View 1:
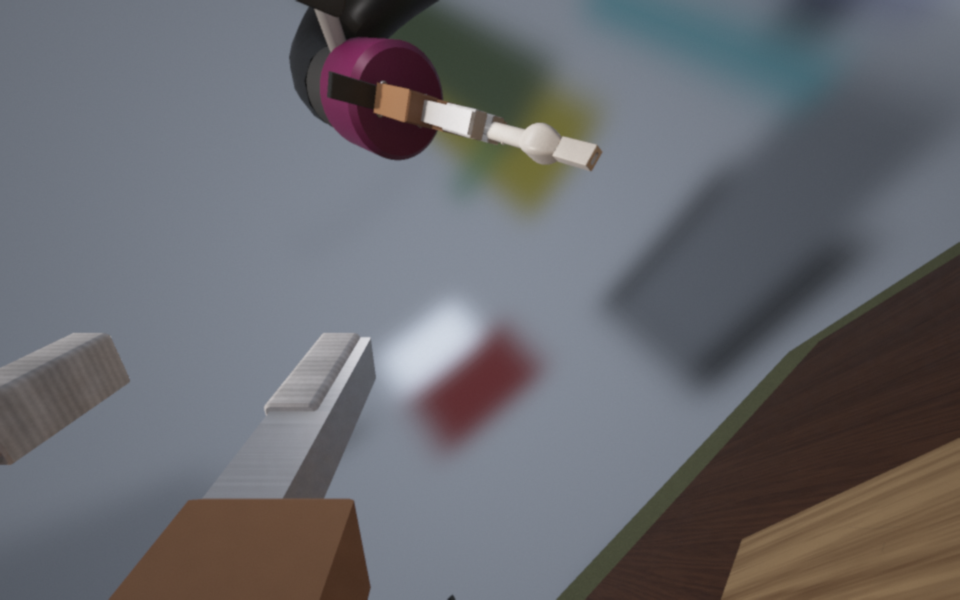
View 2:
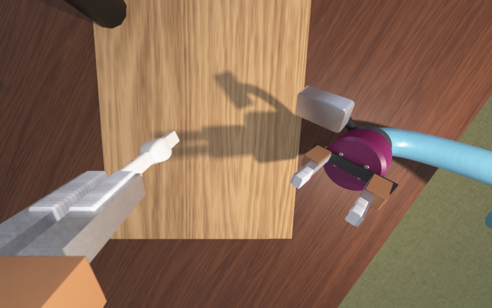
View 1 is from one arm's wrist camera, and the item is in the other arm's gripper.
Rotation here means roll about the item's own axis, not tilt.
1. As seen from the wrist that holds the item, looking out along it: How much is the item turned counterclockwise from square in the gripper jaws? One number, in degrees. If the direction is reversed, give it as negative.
19

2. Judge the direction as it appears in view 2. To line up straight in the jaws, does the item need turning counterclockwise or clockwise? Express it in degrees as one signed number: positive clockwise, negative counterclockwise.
19

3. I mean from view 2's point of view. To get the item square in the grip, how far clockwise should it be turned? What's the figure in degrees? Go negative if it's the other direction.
19
